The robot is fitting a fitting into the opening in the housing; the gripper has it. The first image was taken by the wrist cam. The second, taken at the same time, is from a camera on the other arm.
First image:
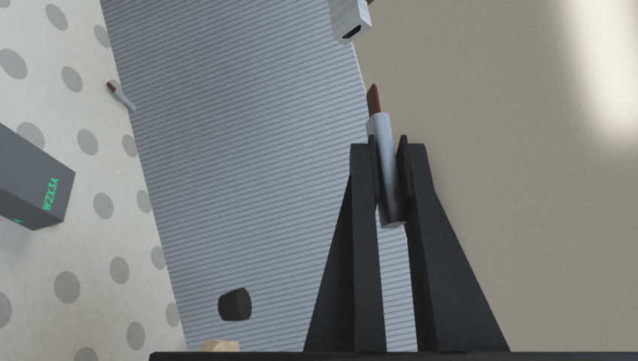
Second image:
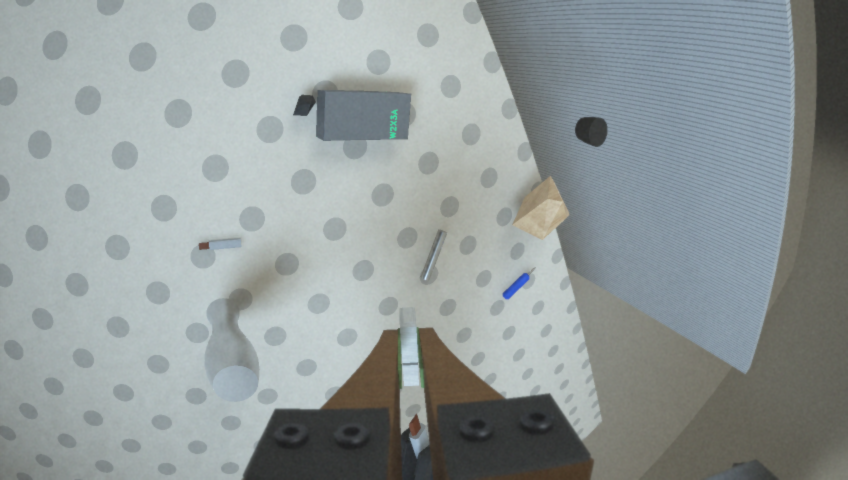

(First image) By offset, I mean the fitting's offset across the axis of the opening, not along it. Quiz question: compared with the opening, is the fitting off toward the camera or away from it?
Toward it
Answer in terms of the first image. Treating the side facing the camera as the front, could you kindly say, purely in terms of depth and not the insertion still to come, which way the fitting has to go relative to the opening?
Toward the back
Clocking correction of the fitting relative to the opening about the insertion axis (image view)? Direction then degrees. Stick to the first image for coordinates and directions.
CW 34 deg
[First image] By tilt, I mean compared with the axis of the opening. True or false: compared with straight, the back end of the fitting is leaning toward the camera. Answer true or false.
false
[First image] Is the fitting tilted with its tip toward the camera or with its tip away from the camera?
It's tilted 9° with its tip toward the camera.
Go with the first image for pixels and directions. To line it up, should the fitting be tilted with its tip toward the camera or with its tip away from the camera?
Tilt it 9° with its tip away from the camera.
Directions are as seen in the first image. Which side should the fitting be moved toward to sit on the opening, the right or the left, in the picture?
left
